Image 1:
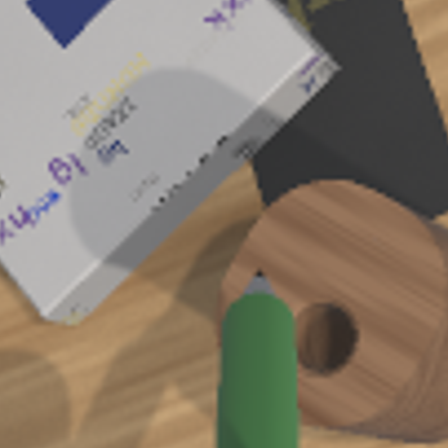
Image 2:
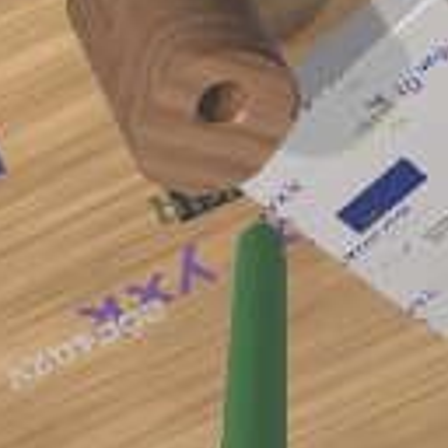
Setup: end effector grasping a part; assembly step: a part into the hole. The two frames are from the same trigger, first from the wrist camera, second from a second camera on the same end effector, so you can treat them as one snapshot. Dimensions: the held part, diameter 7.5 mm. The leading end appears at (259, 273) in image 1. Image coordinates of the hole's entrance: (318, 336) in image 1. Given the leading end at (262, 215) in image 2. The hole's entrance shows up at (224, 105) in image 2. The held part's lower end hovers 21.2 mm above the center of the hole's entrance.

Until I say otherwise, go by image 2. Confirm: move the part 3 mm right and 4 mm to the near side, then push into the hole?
No. Swing the part's back end 8 degrees right and 33 degrees to the far side, pivoting on its leading end. Then make that move, and guide it straight in.
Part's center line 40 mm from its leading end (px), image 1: (257, 412)
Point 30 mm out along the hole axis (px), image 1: (221, 308)
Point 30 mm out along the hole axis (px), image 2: (288, 228)
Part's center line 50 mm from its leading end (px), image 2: (258, 325)
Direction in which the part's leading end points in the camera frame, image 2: [-0.02, -0.49, 0.87]
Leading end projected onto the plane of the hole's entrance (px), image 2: (219, 129)
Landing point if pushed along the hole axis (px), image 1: (325, 296)

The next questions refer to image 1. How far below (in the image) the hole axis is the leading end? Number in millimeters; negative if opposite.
-5

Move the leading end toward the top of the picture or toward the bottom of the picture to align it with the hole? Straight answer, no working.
Down
